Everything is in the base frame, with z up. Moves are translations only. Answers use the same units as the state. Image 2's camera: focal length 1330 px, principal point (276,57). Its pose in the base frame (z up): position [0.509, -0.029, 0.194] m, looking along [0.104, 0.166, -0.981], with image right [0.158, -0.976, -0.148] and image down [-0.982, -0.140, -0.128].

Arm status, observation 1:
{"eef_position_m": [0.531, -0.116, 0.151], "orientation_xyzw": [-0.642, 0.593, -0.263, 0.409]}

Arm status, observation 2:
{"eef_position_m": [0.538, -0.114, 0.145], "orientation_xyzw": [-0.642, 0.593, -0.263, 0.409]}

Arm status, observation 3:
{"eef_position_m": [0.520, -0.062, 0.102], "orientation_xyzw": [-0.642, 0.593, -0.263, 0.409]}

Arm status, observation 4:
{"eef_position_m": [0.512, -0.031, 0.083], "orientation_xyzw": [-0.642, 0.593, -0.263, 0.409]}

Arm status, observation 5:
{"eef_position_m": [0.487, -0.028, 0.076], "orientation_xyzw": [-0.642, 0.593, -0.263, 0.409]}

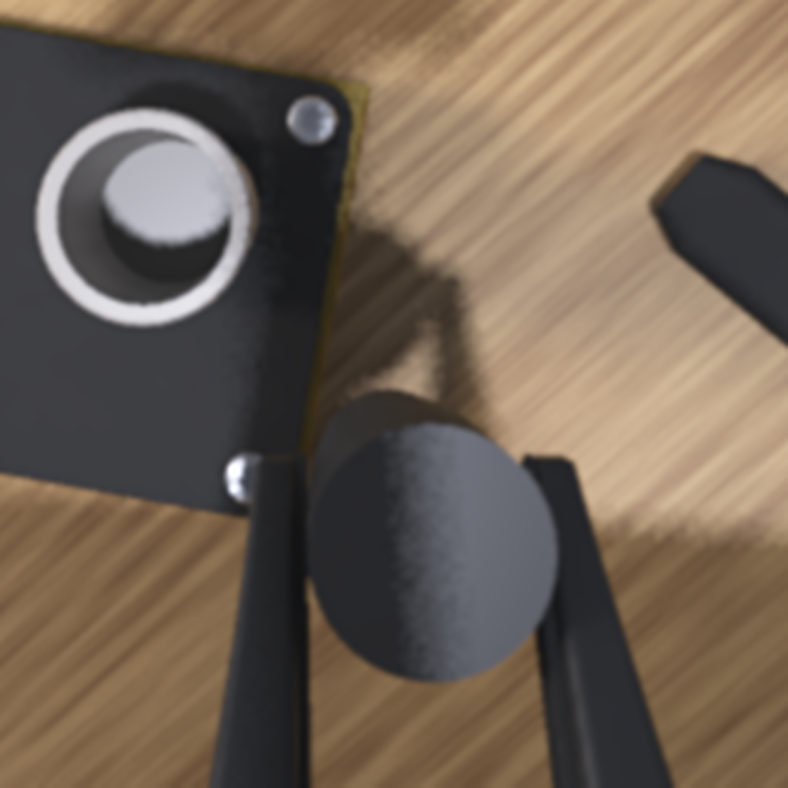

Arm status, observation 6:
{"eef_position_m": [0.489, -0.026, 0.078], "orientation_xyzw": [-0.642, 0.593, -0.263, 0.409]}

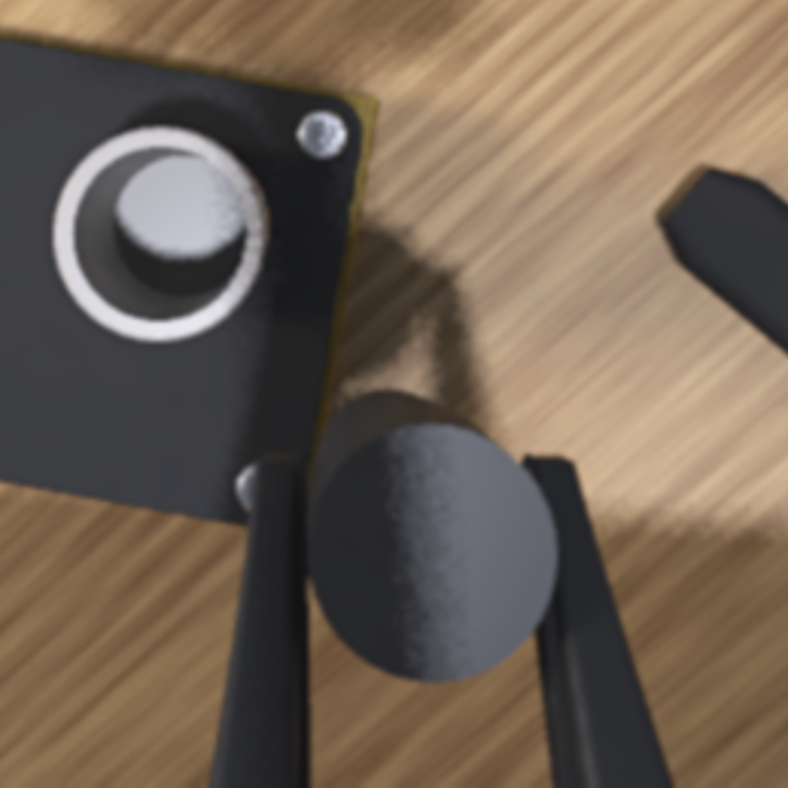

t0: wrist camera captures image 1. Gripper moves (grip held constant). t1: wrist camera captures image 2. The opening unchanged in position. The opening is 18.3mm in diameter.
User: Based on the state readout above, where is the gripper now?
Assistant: [0.489, -0.026, 0.078]
